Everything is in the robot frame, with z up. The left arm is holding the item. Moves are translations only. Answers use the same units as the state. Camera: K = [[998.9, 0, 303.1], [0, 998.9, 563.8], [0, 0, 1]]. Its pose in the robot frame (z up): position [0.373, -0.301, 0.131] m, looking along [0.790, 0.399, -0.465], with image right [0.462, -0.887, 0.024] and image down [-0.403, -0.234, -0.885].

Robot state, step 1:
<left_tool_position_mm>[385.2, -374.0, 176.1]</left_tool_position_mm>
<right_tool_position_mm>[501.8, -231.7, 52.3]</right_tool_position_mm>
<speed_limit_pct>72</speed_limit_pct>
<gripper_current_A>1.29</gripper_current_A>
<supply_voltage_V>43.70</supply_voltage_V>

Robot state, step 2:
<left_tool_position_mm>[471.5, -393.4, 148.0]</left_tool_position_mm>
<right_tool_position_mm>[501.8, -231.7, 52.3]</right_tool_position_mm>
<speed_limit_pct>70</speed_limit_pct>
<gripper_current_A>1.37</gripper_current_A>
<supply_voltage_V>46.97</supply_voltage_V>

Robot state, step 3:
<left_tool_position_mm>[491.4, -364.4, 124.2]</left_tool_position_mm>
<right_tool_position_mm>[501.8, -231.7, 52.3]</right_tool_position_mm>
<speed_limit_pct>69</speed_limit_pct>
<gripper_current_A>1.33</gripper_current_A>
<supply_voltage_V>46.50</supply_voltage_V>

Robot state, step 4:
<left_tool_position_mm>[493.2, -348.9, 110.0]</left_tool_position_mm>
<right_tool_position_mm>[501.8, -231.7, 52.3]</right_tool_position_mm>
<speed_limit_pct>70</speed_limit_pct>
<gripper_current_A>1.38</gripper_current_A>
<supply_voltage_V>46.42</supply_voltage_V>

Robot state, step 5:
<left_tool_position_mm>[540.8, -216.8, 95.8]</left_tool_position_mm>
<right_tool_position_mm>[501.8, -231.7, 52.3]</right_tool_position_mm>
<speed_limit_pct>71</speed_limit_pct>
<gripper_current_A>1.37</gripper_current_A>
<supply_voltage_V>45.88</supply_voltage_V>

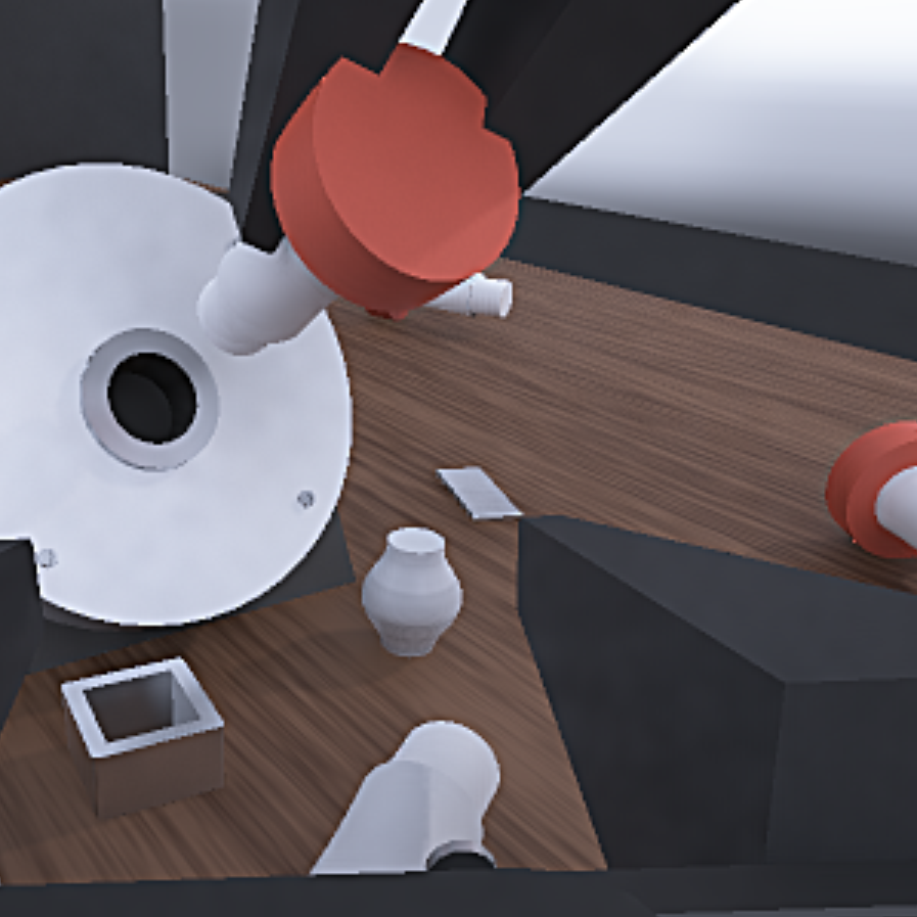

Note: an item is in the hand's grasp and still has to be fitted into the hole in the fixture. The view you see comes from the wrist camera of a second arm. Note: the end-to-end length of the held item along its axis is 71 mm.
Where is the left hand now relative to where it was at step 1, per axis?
[155.6, 157.2, -80.3]

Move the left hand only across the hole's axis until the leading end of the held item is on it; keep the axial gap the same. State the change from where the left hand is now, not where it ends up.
[-16.7, 3.3, -9.6]

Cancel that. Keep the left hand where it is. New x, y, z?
[540.8, -216.8, 95.8]
